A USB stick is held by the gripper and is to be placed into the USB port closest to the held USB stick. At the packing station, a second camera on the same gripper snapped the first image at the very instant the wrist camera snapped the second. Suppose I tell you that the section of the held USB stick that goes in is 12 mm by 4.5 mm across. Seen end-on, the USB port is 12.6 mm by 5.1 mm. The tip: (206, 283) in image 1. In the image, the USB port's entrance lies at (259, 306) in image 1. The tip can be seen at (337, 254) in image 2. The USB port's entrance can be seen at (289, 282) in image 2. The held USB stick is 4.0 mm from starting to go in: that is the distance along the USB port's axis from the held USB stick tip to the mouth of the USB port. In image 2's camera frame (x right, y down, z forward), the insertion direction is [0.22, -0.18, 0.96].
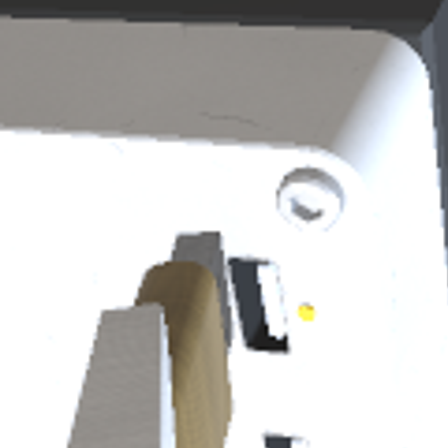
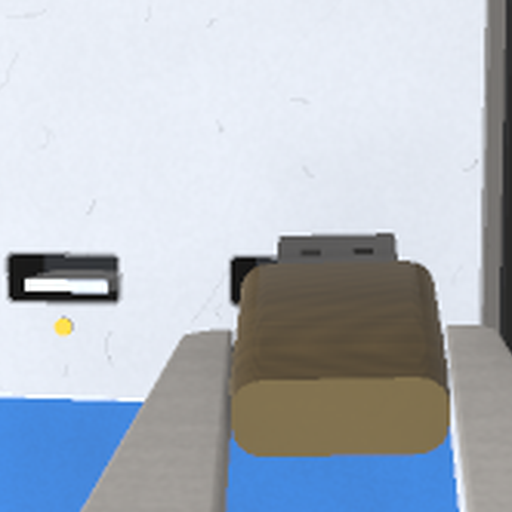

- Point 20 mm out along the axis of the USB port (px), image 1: (189, 435)
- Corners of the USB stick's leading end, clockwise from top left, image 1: (176, 232), (220, 229), (234, 333), (192, 335)
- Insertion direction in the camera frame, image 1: [0.41, -0.71, 0.57]
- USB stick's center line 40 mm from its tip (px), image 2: (340, 415)
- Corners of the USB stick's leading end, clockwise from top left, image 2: (278, 235), (395, 232), (395, 273), (279, 276)
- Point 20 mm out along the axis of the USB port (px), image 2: (247, 302)
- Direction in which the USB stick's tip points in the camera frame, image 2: [0.03, -0.43, 0.90]
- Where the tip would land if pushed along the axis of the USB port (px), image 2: (343, 251)
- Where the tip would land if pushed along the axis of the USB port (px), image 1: (220, 259)
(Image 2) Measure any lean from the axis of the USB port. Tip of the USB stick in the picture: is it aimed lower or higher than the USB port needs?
higher
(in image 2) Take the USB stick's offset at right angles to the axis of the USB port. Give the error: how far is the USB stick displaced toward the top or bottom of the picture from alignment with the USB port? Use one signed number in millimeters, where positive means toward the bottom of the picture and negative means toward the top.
-3.4 mm
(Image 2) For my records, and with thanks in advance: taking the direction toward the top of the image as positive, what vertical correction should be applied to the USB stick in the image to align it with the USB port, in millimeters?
-3.4 mm
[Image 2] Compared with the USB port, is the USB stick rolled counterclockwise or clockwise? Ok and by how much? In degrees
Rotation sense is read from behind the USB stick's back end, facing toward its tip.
0°
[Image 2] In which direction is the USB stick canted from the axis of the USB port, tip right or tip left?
Left
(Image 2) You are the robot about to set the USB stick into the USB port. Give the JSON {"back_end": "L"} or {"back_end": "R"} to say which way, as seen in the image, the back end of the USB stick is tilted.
{"back_end": "R"}
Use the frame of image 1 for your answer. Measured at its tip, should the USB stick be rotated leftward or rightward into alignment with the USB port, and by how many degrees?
Rightward, 7°
